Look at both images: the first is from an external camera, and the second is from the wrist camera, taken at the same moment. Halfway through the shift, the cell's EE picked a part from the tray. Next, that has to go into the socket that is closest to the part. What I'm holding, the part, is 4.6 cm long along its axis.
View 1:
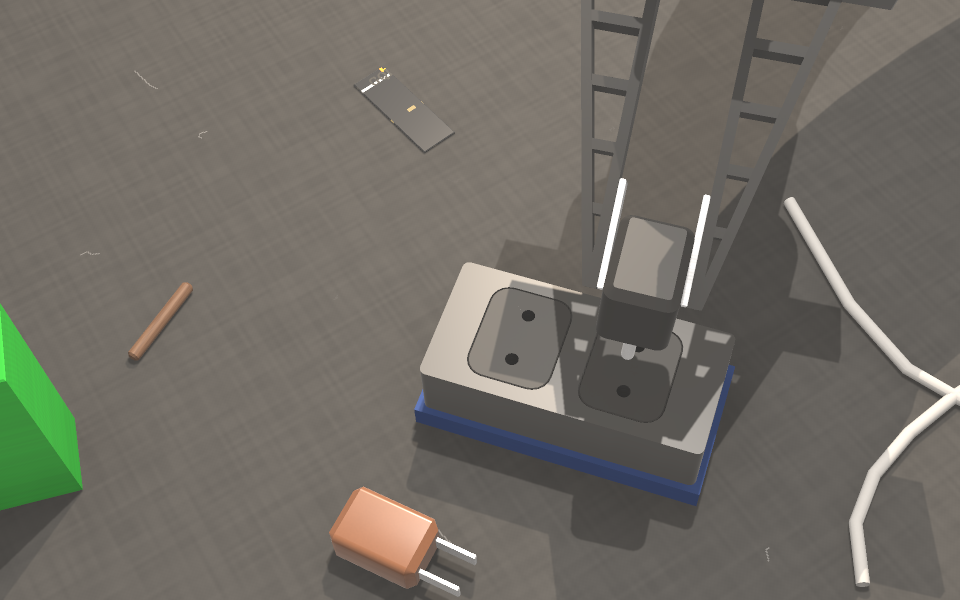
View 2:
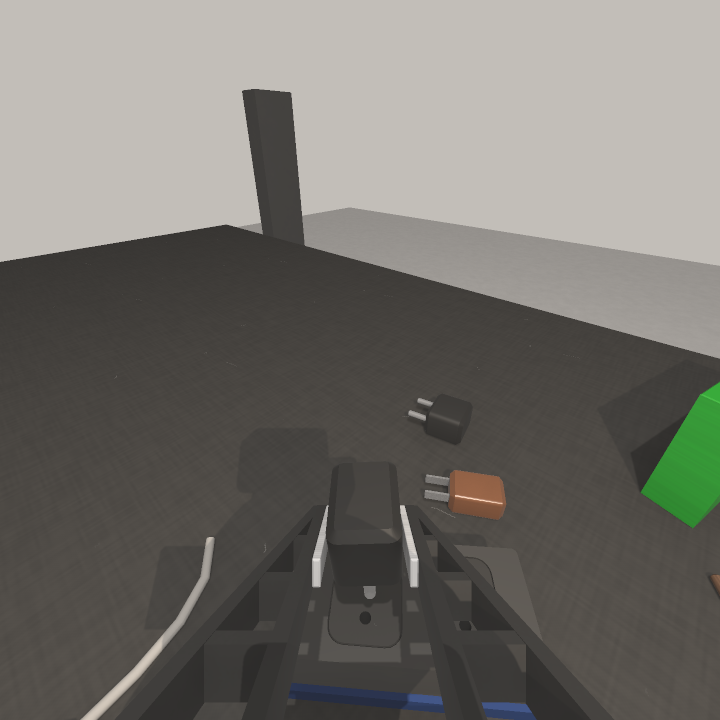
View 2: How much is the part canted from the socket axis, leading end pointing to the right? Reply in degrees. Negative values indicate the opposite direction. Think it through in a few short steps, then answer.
Leading end at (369, 568)
30 mm back along its center line: (366, 521)
If it were straight, that would be at (370, 522)
The difference has a component of 4.3 px to the left
At about 2.78 px/mm, that's 4.3 / 2.78 = 1.5 mm
Its upper end leans asin(1.5 / 30) = 3° that way, so its leading end points to the right
Answer: 3
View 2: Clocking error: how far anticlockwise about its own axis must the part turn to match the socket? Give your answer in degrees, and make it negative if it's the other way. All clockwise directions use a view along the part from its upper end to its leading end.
-4
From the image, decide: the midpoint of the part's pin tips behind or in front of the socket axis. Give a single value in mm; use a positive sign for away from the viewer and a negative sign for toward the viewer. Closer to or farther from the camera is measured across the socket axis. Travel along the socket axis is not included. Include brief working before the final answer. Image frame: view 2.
View 2: leading end at (369, 568), socket at (366, 593)
View 1: leading end at (633, 330), socket at (630, 368)
Let g be the gap along the axis, d the offset away from view 2's camera, and s the offset to the right in view 2
s ≈ 1.2 mm
In view 2 it looks 8.4 mm out along the axis: 0.43 g + 0.91 d - 0.01 s = 8.4
In view 1 it looks 12.7 mm out along the axis: 0.49 g - 0.87 d + 0.08 s = 12.7
Solving: g = 22.9 mm, d = -1.6 mm
Answer: -1.6
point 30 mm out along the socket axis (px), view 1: (637, 324)
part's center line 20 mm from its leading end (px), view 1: (640, 300)
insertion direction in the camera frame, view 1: [0.03, 0.53, 0.85]
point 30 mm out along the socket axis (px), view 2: (366, 554)
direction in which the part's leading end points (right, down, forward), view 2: [0.05, 0.86, 0.51]
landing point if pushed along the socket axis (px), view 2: (369, 596)
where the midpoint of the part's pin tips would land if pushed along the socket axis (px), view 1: (628, 364)
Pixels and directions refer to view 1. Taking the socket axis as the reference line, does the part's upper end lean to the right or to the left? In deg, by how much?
right, 3 degrees
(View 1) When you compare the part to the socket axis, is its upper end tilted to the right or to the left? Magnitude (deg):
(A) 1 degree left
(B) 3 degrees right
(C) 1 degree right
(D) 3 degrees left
B
